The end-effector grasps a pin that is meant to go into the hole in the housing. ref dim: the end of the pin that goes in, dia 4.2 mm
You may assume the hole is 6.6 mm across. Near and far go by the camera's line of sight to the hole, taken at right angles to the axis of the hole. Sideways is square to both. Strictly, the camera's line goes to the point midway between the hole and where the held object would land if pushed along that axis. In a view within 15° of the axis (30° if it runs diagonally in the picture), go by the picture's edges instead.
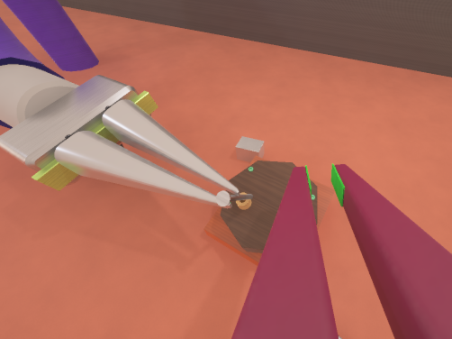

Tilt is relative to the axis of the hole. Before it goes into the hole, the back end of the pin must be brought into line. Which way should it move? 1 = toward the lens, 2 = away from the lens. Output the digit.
2
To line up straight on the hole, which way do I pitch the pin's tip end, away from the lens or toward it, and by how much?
Toward the lens, 18°
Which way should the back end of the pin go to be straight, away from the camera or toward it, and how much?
Away from the camera, 18 degrees.
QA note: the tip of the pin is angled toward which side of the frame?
Right
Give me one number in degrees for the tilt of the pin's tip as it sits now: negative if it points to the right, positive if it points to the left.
-22°
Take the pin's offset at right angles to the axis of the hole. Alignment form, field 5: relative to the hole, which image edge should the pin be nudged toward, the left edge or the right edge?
Left edge
